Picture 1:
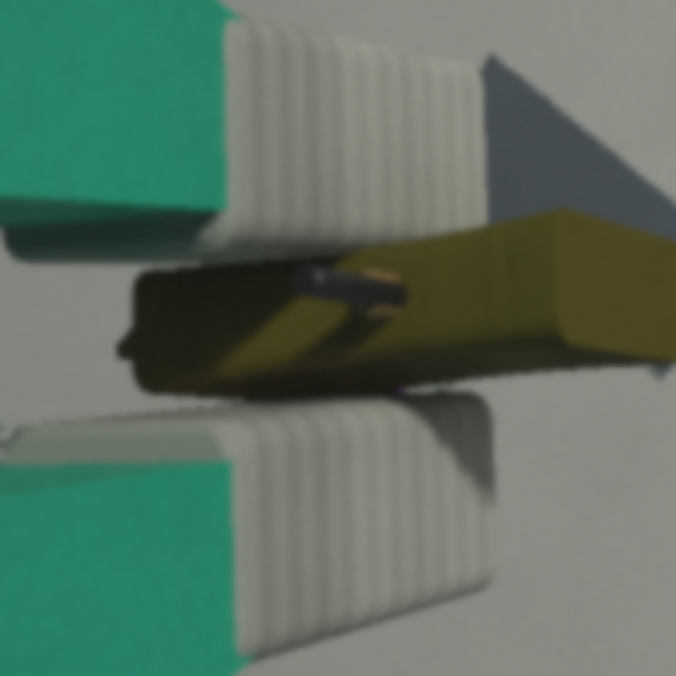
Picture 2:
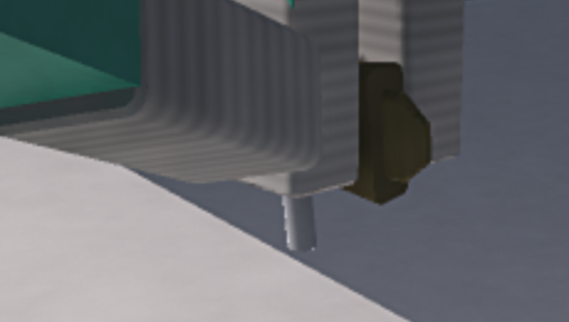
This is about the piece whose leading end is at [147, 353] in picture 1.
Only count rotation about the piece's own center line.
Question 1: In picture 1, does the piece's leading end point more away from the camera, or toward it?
Away

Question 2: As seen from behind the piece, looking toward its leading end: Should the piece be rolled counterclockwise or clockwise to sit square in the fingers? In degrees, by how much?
Counterclockwise, 6.3°

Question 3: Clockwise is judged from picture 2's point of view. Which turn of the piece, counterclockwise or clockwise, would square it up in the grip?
Clockwise
